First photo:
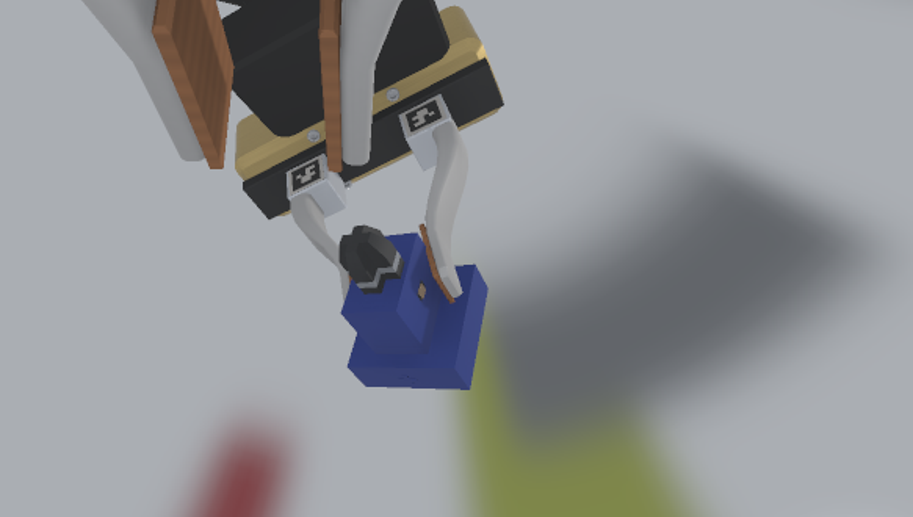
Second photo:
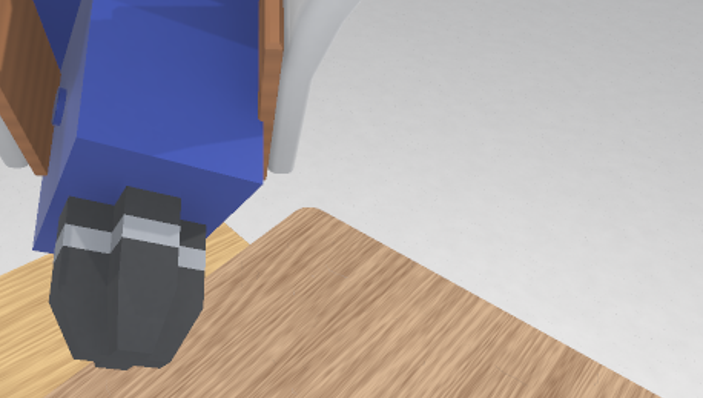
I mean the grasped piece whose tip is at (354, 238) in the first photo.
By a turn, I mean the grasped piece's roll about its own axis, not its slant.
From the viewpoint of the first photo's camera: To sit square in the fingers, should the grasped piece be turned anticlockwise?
Yes

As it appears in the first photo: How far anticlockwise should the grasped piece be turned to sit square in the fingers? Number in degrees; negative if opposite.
24
